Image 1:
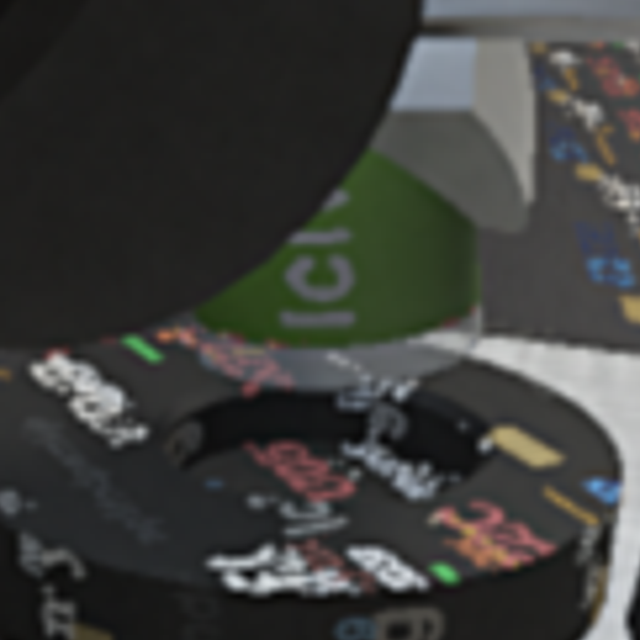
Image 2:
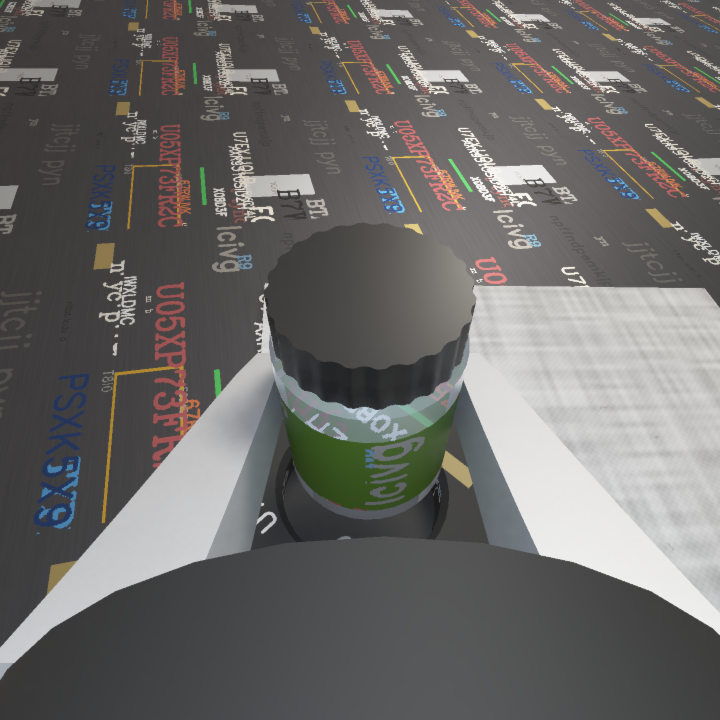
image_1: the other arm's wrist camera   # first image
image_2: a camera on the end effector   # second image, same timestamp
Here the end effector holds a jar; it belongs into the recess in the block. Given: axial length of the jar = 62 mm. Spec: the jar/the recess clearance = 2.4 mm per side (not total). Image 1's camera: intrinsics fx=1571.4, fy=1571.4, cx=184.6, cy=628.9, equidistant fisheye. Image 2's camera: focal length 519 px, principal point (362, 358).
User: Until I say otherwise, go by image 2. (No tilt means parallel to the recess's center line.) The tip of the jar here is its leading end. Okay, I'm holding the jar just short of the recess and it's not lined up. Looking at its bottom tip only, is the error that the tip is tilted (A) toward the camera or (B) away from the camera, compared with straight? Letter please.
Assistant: B
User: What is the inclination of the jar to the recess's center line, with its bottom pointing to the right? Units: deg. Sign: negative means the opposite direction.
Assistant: 5
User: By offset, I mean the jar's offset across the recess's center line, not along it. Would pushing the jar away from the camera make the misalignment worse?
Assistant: Yes
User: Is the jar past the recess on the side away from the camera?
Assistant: Yes
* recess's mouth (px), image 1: (325, 431)
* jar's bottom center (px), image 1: (339, 350)
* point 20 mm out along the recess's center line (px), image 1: (330, 302)
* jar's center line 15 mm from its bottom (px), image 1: (333, 252)
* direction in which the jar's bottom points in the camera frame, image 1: [0.09, 0.87, 0.48]
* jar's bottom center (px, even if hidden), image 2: (367, 450)
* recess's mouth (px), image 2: (363, 484)
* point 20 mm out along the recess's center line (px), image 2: (370, 448)
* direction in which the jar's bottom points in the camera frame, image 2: [0.00, 0.63, 0.77]
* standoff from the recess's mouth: 11.2 mm
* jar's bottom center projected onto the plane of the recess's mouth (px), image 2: (363, 469)
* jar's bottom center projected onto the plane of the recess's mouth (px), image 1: (336, 420)
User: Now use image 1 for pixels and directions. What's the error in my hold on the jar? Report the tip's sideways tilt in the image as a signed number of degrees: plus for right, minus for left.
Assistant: 6°
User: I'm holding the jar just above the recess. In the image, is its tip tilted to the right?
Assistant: Yes
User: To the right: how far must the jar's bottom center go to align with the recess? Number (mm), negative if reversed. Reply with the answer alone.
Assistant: -1.6
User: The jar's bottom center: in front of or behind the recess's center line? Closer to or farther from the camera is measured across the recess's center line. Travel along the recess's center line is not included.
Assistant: behind
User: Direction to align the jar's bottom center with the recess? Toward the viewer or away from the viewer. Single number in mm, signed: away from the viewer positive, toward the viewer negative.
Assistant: -4.5
